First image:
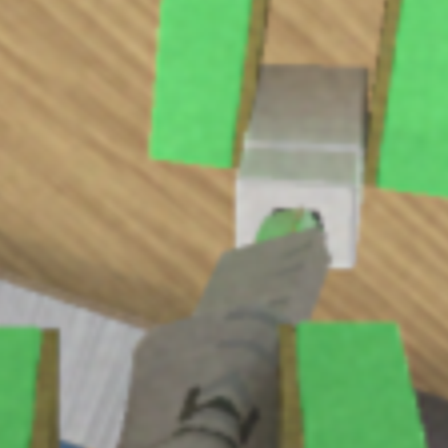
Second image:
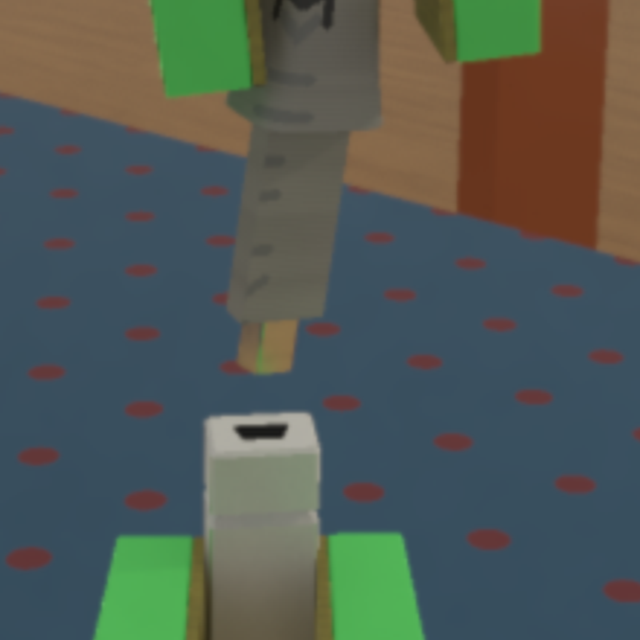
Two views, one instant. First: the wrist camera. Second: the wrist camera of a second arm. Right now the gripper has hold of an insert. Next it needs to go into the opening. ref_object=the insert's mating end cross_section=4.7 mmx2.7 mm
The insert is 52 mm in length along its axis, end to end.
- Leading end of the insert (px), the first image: (289, 226)
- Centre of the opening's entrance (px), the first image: (295, 225)
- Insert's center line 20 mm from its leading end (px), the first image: (233, 361)
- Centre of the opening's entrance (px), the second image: (261, 431)
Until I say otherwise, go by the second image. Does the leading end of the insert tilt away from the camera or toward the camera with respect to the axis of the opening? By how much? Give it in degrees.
1.0° toward
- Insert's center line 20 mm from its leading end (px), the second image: (299, 140)
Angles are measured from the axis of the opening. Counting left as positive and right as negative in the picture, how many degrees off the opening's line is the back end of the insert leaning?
-6.8°
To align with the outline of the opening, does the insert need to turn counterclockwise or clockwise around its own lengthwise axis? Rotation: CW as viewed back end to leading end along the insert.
Clockwise
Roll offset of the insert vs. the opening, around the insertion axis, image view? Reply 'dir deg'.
ccw 21.7
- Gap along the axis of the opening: 8.0 mm
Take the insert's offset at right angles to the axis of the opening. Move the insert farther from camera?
Yes
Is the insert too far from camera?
No
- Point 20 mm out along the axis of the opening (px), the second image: (264, 214)
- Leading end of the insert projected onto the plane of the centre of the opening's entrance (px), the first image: (297, 178)
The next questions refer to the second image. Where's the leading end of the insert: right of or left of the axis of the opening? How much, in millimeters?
0.4 mm right
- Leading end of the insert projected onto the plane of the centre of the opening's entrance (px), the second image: (266, 453)
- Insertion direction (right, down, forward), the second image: [-0.03, 0.96, 0.26]
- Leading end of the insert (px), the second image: (267, 366)
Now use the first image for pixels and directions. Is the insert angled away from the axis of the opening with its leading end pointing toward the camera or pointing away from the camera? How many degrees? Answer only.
1.1° toward
